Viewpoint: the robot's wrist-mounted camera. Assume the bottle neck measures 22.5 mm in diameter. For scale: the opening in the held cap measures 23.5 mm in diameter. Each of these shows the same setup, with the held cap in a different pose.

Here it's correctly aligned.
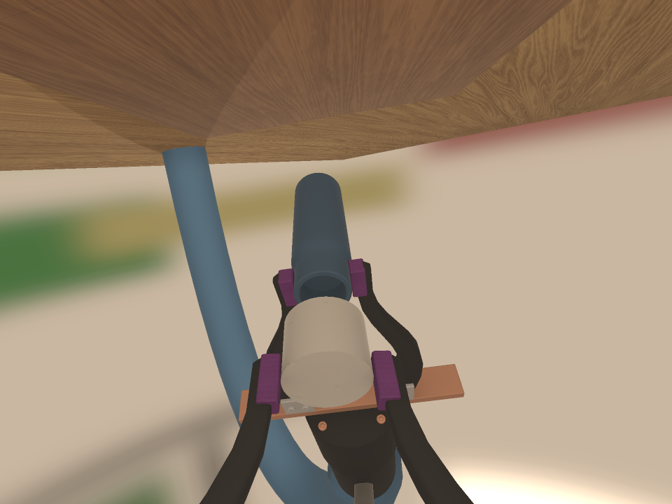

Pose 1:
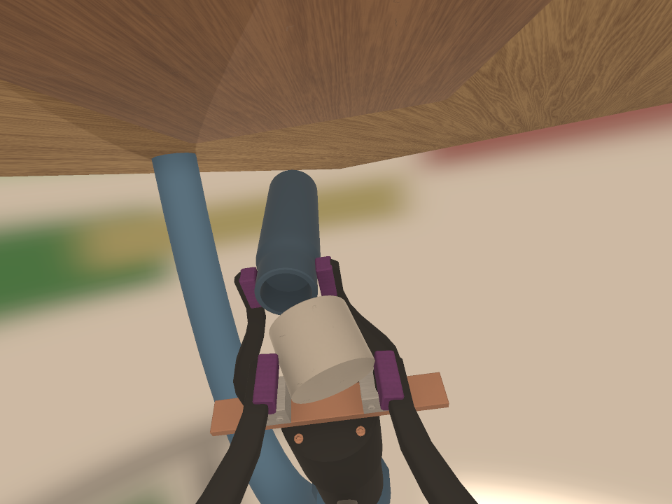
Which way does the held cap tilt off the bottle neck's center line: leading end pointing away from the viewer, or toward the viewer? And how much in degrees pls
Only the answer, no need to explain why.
17° toward

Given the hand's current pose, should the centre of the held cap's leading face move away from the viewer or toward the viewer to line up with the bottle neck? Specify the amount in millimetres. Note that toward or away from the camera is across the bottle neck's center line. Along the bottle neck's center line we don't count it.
3 mm toward

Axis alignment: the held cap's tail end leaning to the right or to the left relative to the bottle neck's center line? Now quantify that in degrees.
22° right
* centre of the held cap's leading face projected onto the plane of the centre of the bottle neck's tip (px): (308, 300)
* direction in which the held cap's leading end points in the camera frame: [-0.39, -0.74, 0.55]

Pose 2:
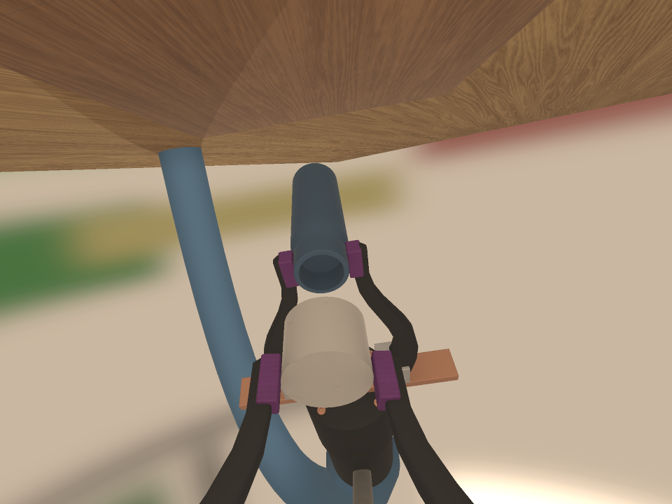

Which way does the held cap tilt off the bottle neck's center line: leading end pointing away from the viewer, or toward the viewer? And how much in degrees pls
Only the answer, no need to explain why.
1° toward

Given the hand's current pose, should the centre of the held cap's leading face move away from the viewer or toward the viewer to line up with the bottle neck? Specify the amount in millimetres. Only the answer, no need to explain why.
2 mm toward

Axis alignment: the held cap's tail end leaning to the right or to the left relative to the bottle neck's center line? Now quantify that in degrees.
1° left
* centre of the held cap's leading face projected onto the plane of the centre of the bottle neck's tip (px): (321, 278)
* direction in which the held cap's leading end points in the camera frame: [-0.04, -0.59, 0.81]

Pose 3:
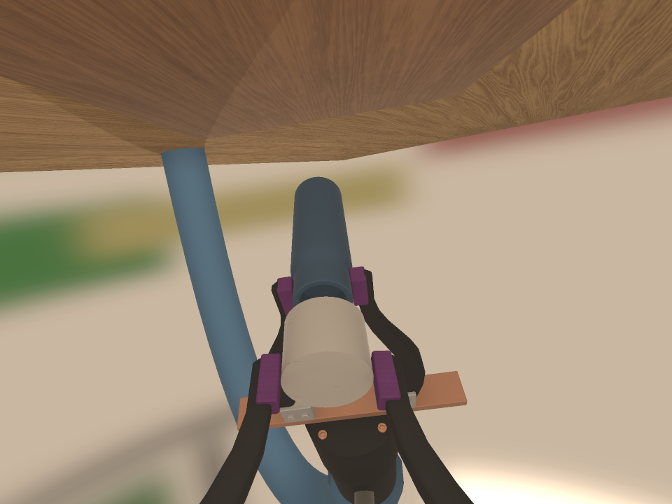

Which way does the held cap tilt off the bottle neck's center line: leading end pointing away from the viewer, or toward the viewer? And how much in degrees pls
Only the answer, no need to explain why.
0°

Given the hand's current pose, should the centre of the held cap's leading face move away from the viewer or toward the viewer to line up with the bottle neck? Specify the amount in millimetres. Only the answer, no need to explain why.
0 mm

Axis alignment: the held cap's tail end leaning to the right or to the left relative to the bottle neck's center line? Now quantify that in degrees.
0°
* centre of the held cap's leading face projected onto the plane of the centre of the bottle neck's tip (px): (323, 303)
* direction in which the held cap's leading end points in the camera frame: [-0.04, -0.59, 0.81]

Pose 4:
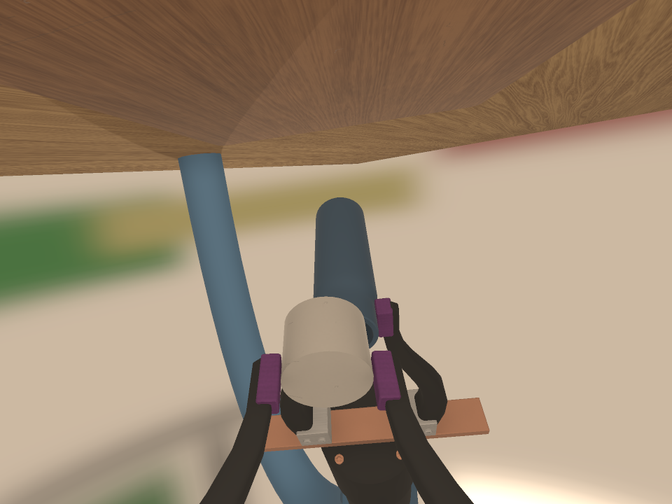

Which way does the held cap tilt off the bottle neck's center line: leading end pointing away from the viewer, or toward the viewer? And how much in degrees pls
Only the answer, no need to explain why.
0°

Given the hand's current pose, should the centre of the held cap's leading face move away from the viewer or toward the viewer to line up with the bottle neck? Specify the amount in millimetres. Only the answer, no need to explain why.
7 mm away

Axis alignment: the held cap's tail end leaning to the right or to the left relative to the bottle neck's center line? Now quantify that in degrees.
2° right
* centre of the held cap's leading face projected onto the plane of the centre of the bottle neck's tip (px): (324, 324)
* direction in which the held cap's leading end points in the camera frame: [-0.04, -0.59, 0.81]

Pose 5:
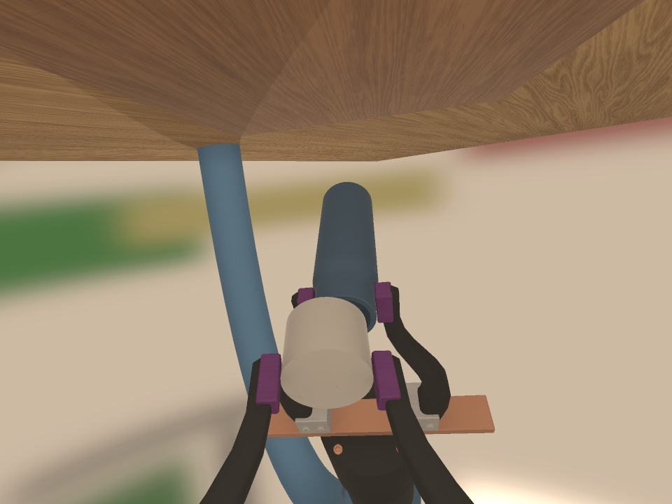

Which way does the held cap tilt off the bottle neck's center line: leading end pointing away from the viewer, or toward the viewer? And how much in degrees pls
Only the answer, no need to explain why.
2° away

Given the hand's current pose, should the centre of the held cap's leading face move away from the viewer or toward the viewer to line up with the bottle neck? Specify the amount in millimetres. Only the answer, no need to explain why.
2 mm toward

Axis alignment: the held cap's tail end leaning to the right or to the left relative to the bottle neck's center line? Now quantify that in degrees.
4° right
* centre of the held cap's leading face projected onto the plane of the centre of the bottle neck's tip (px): (326, 322)
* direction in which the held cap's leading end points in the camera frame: [-0.01, -0.56, 0.83]

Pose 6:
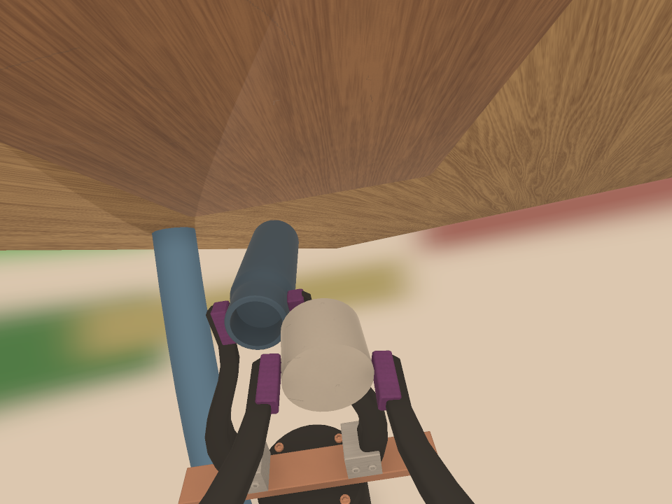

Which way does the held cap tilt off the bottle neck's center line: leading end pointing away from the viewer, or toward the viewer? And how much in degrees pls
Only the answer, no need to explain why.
6° toward

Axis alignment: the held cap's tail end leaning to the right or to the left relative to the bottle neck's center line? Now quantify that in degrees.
5° right
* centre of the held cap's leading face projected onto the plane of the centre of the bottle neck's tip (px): (320, 327)
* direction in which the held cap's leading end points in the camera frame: [-0.11, -0.47, 0.87]

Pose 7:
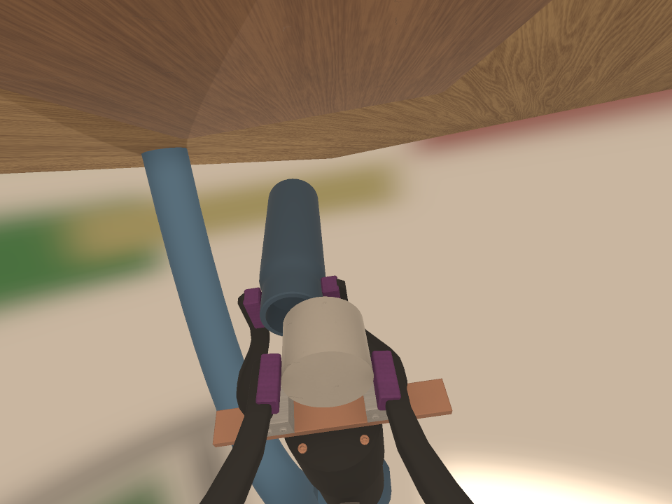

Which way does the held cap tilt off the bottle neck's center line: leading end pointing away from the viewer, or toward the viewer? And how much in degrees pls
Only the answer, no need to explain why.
0°

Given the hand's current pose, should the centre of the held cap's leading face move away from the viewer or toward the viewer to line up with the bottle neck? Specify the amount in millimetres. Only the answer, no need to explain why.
3 mm toward

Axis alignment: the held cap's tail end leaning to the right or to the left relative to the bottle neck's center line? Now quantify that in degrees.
0°
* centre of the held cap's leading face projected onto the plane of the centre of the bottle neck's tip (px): (323, 321)
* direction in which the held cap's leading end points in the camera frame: [-0.06, -0.59, 0.80]
